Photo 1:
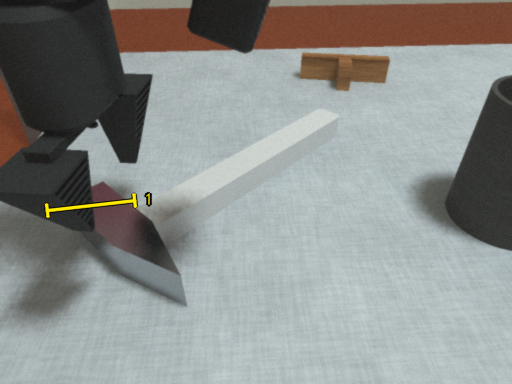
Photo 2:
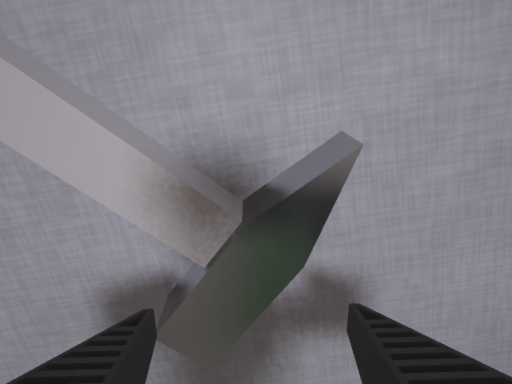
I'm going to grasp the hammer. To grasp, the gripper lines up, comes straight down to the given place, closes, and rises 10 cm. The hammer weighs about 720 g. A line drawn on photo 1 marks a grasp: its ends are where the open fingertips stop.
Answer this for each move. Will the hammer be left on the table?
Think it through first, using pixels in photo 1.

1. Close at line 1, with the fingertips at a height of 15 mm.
Open fingertips: (47, 210) and (134, 200)
Way in: clear.
The fingers overlap it by 15 mm from their tips.
They meet a corner or a slope.
That's too steep for friction to hold.
Answer: Yes
